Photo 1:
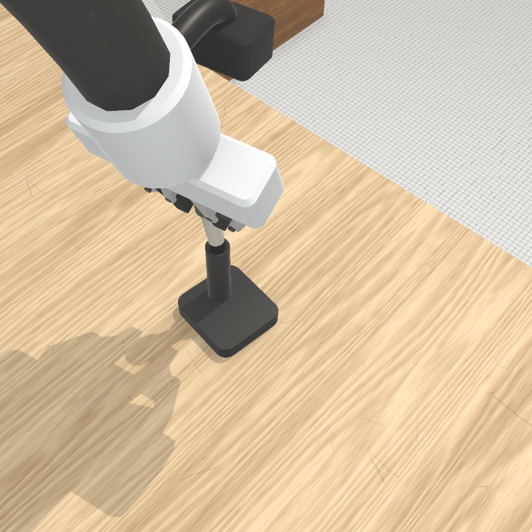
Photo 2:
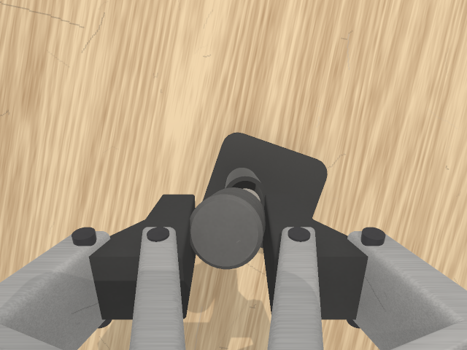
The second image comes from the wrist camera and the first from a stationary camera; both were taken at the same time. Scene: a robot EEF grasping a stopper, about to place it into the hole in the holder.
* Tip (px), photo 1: (216, 240)
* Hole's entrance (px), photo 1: (217, 246)
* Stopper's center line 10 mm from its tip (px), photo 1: (214, 229)
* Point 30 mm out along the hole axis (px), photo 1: (216, 216)
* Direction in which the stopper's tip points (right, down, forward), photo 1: [0.10, 0.65, 0.75]
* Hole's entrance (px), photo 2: (245, 198)
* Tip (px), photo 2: (245, 203)
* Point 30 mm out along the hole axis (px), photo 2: (248, 213)
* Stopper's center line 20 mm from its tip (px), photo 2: (238, 213)
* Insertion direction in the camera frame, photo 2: [0.00, -0.08, 1.00]
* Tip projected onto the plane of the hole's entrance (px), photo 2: (244, 200)
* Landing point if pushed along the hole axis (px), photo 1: (216, 247)

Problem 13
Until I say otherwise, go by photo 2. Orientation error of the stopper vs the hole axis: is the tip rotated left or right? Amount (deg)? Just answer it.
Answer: 8.2° right

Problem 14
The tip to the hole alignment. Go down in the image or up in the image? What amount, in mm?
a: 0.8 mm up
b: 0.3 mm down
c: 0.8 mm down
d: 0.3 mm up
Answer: a

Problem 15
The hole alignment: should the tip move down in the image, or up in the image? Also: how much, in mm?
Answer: 0.8 mm up

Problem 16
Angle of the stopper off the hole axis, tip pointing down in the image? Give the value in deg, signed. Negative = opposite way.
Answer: +0.2

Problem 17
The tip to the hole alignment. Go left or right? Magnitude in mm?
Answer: 0.1 mm right

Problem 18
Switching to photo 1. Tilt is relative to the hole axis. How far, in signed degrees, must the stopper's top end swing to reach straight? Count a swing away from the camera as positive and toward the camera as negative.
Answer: -4.8°

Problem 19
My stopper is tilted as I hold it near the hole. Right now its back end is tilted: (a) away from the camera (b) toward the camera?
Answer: a
